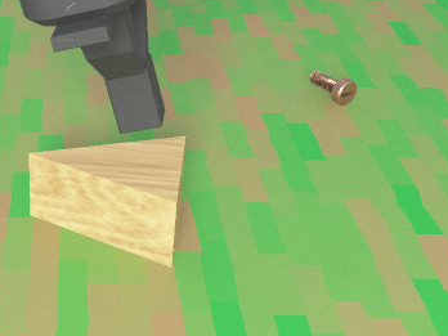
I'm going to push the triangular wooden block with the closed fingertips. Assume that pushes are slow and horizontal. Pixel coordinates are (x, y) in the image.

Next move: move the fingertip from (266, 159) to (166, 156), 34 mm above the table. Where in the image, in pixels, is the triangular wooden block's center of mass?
(128, 194)

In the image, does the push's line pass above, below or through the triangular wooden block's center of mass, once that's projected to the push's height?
Above it

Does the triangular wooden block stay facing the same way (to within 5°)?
No.
